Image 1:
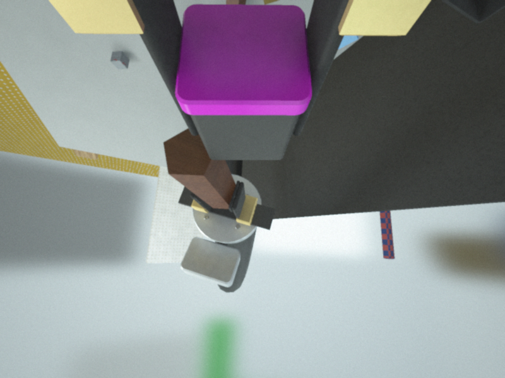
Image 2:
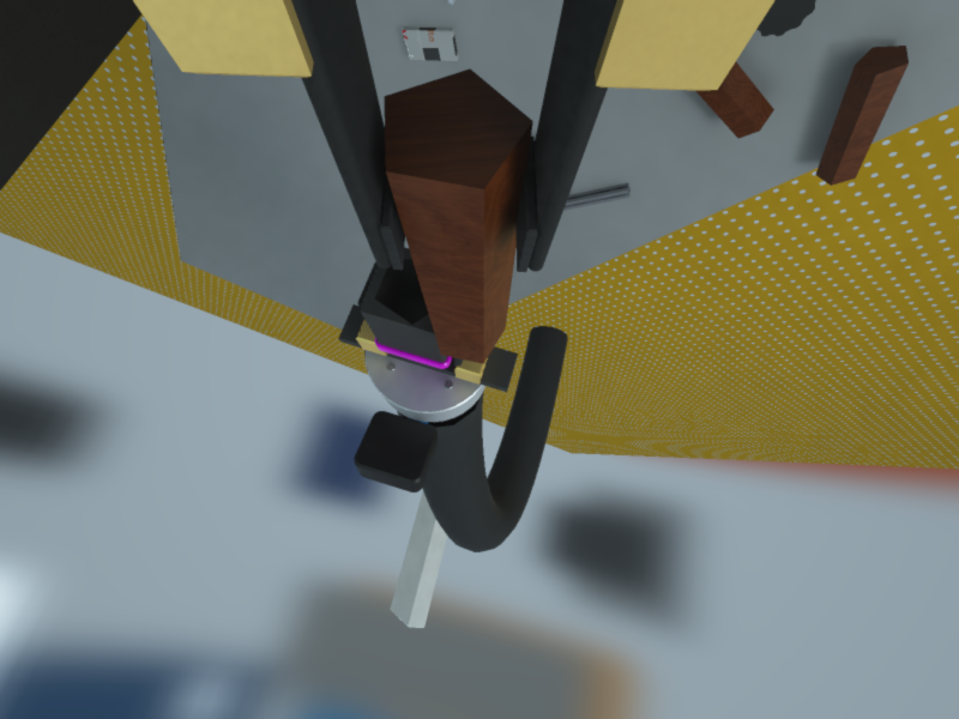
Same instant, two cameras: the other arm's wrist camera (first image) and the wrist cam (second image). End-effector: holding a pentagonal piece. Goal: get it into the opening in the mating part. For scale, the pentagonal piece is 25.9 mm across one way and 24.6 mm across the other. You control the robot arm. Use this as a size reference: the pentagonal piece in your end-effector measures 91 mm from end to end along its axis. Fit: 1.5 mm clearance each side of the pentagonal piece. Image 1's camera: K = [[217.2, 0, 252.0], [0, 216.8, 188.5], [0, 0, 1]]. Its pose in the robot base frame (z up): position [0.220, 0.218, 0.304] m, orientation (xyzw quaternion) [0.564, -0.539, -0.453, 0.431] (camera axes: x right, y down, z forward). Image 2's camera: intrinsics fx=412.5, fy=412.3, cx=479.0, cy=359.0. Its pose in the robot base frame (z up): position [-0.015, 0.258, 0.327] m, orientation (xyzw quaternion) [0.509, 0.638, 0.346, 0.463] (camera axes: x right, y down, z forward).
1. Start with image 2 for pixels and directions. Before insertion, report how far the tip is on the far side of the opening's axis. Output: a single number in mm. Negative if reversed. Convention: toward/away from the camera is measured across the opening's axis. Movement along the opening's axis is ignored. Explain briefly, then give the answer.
Image 2: tip at (469, 332), opening at (413, 287)
Image 1: tip at (189, 151), opening at (246, 128)
Let g be the gap along the axis, d the offset away from image 2's camera, and s the offset to the right in image 2
s ≈ 19.1 mm
In image 2 it looks -20.2 mm out along the axis: 0.46 g + 0.88 d - 0.11 s = -20.2
In image 1 it looks 9.6 mm out along the axis: 0.51 g - 0.78 d - 0.38 s = 9.6
Solving: g = 0.9 mm, d = -21.0 mm
=> -21.0
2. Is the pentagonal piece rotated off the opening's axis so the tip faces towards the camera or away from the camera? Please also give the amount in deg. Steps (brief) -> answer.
If it were straight, the pentagonal piece would be seen about 21° from end-on
It's seen about 22° from end-on
Its back end leans 22 - 21 = 1° away from the camera, so its tip points towards the camera
=> 1° towards
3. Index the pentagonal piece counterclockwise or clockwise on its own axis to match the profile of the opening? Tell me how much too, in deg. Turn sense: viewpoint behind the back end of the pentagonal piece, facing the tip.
22° clockwise
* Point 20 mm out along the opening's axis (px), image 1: (247, 147)
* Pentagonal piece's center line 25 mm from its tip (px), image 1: (203, 170)
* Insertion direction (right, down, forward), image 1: [0.01, -0.26, -0.97]
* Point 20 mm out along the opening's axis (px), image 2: (407, 260)
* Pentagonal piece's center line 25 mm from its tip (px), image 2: (466, 302)
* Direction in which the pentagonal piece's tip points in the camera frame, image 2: [0.01, 0.31, 0.95]
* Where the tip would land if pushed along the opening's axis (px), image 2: (469, 332)
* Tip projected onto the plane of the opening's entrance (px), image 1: (188, 151)
